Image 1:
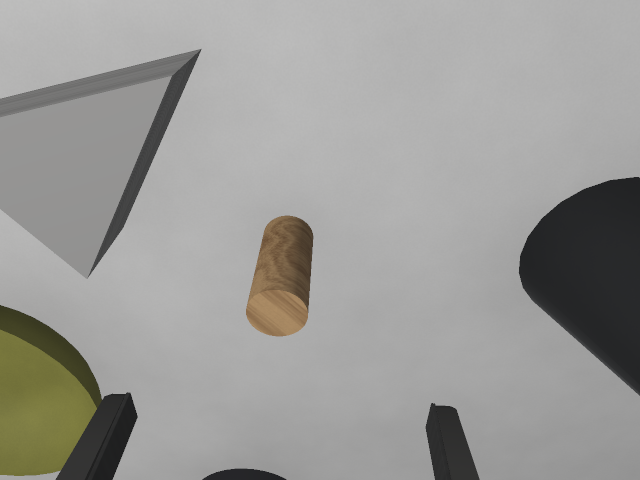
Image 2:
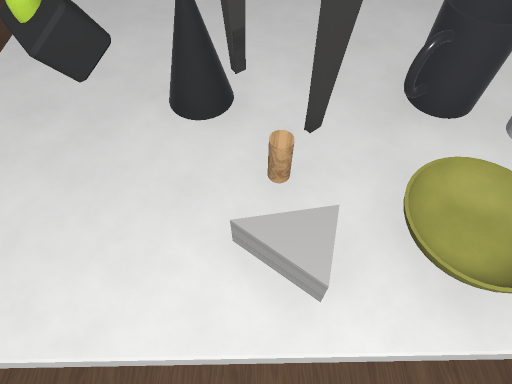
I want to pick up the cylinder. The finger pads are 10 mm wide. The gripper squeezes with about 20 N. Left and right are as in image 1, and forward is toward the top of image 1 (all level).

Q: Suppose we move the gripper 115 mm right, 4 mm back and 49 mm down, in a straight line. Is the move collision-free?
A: No.

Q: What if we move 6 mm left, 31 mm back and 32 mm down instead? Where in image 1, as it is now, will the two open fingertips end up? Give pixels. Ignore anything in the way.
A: [166, 385] and [384, 393]

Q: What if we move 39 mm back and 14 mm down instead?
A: [174, 445] and [406, 453]
